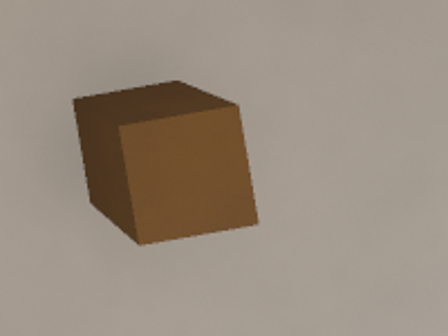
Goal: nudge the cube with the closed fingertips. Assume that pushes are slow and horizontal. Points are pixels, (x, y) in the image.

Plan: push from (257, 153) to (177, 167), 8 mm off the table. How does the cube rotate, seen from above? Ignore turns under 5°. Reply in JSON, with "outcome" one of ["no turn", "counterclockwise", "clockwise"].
{"outcome": "clockwise"}
